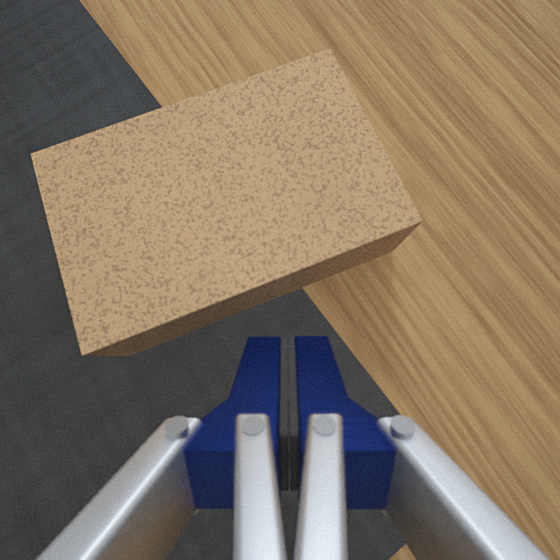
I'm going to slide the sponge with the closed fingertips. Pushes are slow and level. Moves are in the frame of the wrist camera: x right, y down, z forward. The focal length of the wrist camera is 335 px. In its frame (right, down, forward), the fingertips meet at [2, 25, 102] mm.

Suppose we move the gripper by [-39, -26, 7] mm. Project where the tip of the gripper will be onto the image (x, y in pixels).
[166, 276]

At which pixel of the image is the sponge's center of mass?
[227, 206]

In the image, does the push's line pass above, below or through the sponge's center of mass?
Below it

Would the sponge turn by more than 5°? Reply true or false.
true
